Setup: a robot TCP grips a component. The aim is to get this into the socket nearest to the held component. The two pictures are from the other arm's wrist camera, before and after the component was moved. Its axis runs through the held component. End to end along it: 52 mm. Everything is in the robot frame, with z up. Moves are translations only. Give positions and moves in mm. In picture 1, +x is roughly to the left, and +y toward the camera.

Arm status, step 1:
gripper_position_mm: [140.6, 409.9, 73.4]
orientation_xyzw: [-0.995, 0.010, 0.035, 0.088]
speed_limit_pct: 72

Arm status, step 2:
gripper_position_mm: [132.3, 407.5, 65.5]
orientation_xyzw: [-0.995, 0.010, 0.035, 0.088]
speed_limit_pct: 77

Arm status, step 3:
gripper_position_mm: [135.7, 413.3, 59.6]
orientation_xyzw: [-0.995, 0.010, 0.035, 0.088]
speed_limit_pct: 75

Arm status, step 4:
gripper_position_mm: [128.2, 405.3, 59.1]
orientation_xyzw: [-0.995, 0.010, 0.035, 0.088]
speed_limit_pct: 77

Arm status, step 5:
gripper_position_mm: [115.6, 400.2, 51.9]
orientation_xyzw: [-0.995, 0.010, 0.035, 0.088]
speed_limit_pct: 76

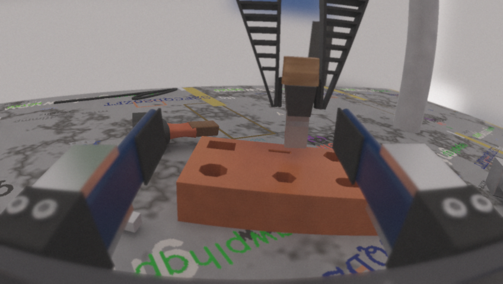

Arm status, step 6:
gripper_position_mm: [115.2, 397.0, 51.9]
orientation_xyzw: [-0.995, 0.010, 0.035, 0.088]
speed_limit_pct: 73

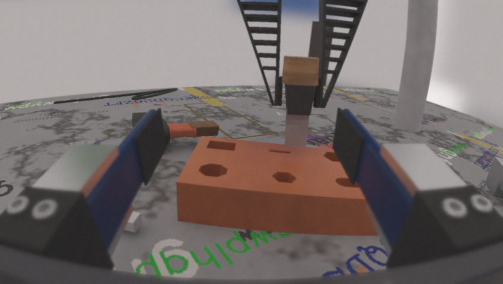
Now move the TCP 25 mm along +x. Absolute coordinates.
[140.2, 397.0, 51.9]
